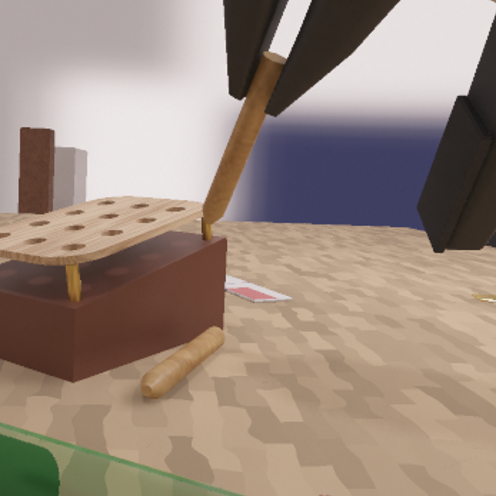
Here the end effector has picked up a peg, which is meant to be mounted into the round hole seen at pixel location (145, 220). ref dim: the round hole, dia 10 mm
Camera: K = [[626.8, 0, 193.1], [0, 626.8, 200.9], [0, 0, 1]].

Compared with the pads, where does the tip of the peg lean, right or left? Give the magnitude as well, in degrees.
0 deg

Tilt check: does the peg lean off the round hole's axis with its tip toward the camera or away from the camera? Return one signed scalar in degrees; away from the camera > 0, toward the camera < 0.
+23

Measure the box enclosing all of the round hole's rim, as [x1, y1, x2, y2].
[134, 217, 156, 223]

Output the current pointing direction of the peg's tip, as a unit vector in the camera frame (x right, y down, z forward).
[-0.30, 0.79, 0.53]

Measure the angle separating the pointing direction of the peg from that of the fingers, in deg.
0 deg

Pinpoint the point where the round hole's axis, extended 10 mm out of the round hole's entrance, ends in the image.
[143, 198]

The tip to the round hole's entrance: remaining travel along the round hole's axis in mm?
2.2 mm

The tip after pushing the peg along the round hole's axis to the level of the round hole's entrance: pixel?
[208, 227]

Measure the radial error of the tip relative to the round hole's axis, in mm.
34.0 mm
